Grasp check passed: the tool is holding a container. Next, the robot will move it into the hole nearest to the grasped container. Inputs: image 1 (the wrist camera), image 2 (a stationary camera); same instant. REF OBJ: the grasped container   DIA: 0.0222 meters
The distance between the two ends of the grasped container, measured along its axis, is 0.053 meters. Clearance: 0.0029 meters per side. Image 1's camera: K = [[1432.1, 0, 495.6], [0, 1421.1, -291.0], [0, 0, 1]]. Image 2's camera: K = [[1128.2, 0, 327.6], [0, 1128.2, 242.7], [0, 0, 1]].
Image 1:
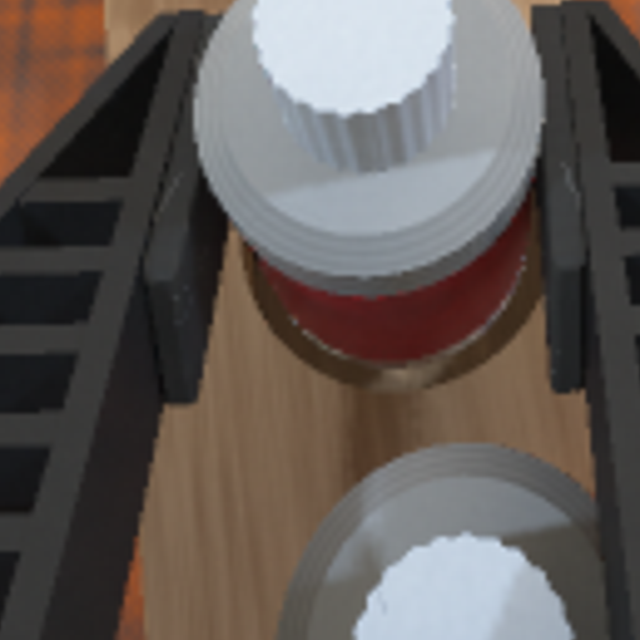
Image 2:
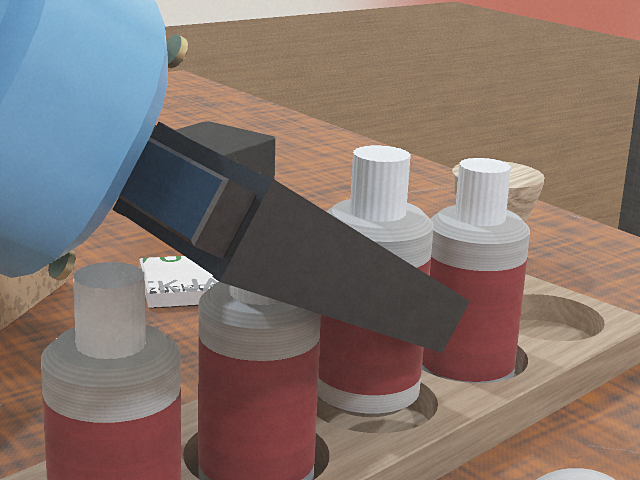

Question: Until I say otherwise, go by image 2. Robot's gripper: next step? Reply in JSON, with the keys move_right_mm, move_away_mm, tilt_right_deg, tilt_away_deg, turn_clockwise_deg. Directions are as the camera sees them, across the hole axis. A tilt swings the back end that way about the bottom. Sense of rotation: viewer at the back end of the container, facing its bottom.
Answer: {"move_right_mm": 1.2, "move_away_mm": 1.0, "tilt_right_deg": 0, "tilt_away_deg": 0, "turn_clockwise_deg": 0}
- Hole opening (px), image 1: (399, 218)
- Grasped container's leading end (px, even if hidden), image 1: (399, 233)
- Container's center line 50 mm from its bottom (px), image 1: (356, 33)
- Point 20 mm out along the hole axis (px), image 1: (385, 156)
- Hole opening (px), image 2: (371, 399)
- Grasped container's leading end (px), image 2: (365, 395)
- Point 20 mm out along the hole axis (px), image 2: (377, 312)
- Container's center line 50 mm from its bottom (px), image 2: (380, 167)
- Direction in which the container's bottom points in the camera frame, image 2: [-0.05, 0.93, 0.36]
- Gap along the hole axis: 1.4 mm
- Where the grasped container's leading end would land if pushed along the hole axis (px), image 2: (365, 401)
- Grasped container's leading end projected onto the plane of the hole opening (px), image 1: (399, 237)
